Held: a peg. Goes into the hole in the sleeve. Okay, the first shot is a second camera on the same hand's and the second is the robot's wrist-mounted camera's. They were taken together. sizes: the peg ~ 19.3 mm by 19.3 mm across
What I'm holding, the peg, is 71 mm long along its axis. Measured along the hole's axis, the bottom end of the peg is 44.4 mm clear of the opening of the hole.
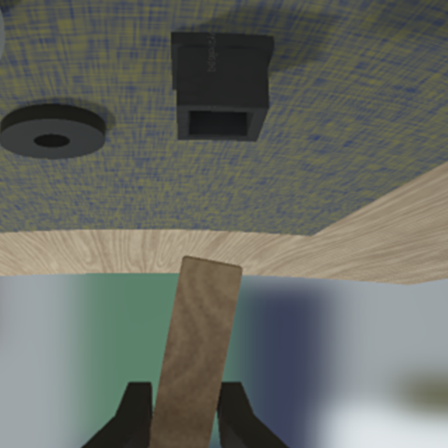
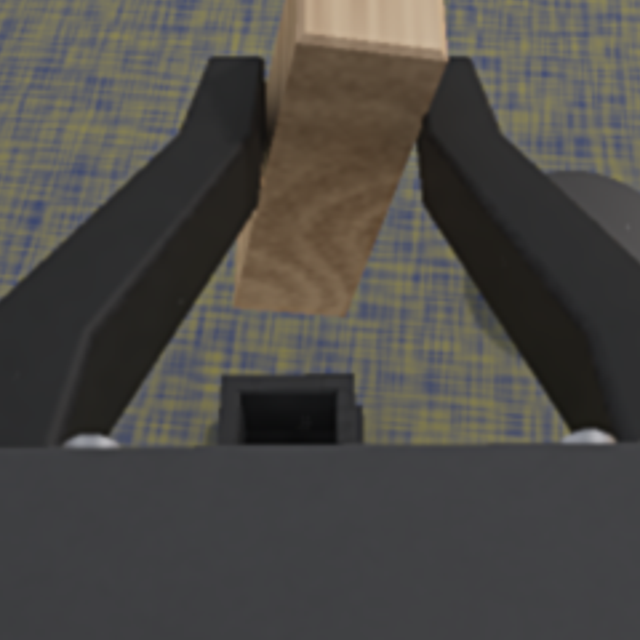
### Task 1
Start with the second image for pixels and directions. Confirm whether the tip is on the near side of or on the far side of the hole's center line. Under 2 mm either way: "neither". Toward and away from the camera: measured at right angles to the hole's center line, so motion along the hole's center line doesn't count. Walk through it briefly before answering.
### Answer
The second image: tip at [290, 266], hole at [286, 437]
The first image: tip at [211, 264], hole at [220, 124]
Let g be the gap along the axis, d the offset away from the second image's camera, and s the offset to the right in the second image
s ≈ 3.3 mm
In the second image it looks 28.8 mm out along the axis: 0.37 g + 0.93 d - 0.02 s = 28.8
In the first image it looks 46.0 mm out along the axis: 0.91 g + 0.42 d + 0.01 s = 46.0
Solving: g = 44.3 mm, d = 13.4 mm
Answer: far side
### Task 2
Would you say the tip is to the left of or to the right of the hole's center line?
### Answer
right
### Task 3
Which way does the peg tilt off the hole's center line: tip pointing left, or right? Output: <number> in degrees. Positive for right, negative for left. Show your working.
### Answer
Tip at [290, 266]
50 mm back along its center line: [342, 90]
If it were straight, that would be at [278, 89]
The difference has a component of 64.5 px right
At about 7.04 px/mm, that's 64.5 / 7.04 = 9.2 mm
Its back end leans asin(9.2 / 50) = 11° that way, so its tip points left
Answer: -11
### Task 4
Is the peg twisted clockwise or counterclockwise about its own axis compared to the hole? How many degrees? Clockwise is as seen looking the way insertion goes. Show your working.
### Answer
Across its tip, its midline runs from [241, 261] to [339, 270]
Matched to the hole, that would run from [241, 261] to [339, 270]
So it's rolled about 0°
Answer: 0°
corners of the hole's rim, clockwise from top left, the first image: [189, 111], [254, 113], [247, 137], [189, 136]
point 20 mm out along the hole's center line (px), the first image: [220, 181]
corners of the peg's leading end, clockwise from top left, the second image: [243, 219], [339, 228], [339, 314], [238, 306]
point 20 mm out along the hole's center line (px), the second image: [282, 396]
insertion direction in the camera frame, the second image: [-0.02, 0.61, 0.79]
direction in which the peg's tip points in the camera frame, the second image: [-0.20, 0.61, 0.77]
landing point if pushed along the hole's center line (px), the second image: [297, 373]
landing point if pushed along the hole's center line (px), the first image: [211, 140]
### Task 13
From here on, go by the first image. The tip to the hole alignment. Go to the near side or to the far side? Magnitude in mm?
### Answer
13.5 mm to the near side
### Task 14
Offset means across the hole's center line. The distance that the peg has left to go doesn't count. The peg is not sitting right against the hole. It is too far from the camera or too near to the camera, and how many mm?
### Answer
Too far from the camera, by 13.5 mm.
